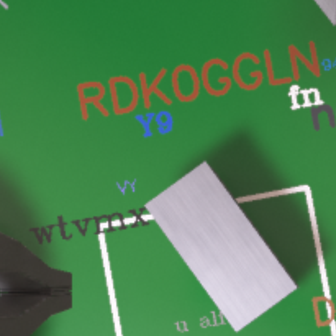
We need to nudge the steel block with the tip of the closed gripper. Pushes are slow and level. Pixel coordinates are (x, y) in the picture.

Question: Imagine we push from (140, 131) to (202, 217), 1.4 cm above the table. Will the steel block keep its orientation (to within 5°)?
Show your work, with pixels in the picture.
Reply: In the picture, it goes mostly down.
The center of mass is at (224, 247).
The push's line passes through the center of mass.
Pushing down, through the center of mass, slides it with almost no turn.
Answer: Yes.
